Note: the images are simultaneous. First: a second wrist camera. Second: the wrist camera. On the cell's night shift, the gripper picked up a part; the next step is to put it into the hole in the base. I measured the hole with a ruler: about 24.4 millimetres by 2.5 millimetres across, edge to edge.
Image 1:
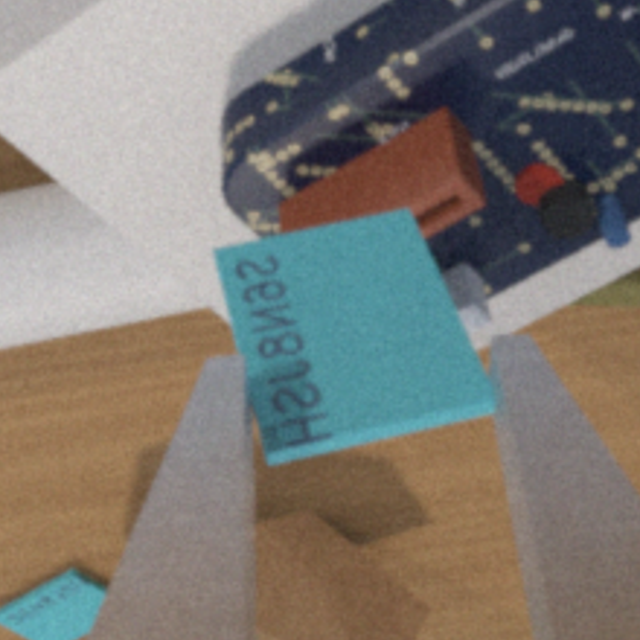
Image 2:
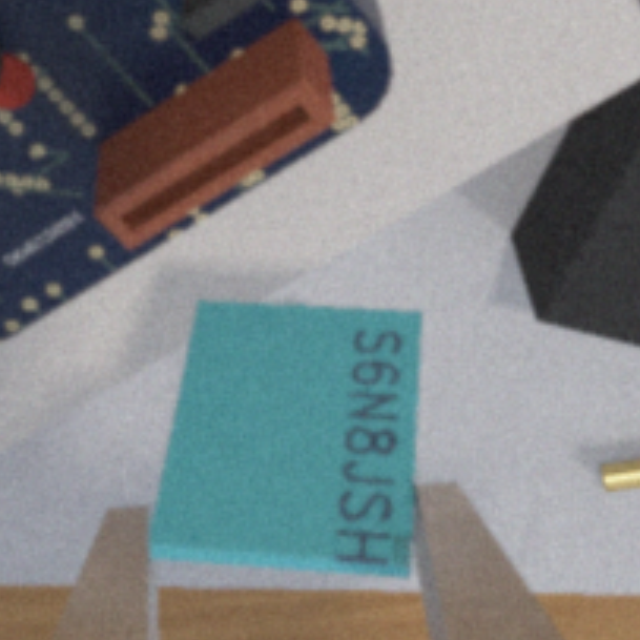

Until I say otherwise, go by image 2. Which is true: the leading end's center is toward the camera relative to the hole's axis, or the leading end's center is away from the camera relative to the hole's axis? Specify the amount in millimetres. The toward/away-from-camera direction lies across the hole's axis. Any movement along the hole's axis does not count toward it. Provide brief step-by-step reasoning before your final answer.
Image 2: leading end at (309, 311), hole at (213, 169)
Image 1: leading end at (312, 234), hole at (383, 242)
Let g be the gap along the axis, d the offset away from image 2's camera, and s the offset to the right in image 2
s ≈ 9.0 mm
In image 2 it looks 15.5 mm out along the axis: 0.57 g + 0.82 d - 0.04 s = 15.5
In image 1 it looks -2.2 mm out along the axis: 0.72 g - 0.69 d - 0.04 s = -2.2
Solving: g = 9.6 mm, d = 12.7 mm
So: away, 12.7 mm
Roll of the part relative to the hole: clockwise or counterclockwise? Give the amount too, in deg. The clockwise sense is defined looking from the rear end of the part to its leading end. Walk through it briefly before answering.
Across its leading end, its midline runs from (198, 305) to (422, 316)
Matched to the hole, that would run from (220, 348) to (404, 271)
So it's rolled about 33° clockwise
So: clockwise, 33°
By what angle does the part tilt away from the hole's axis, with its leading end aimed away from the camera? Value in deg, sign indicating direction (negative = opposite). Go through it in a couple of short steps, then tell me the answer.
If it were straight, the part would be seen about 40° from end-on
It's seen about 46° from end-on
Its rear end leans 46 - 40 = 6° away from the camera, so its leading end points toward the camera
So: -6
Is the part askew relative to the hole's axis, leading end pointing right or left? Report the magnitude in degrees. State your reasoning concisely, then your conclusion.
Leading end at (309, 311)
30 mm back along its center line: (279, 544)
If it were straight, that would be at (334, 524)
The difference has a component of 55.4 px left
At about 10.97 px/mm, that's 55.4 / 10.97 = 5.1 mm
Its rear end leans asin(5.1 / 30) = 10° that way, so its leading end points right
So: right, 10°
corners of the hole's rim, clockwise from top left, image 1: (302, 279), (456, 193), (466, 204), (313, 289)
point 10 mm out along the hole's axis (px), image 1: (392, 300)
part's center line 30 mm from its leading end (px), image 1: (378, 418)
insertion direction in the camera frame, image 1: [-0.06, -0.59, 0.81]
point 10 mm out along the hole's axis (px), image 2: (215, 224)
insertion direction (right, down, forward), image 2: [-0.02, -0.54, 0.84]
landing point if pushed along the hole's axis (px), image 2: (302, 255)
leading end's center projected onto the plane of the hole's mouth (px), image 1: (307, 178)
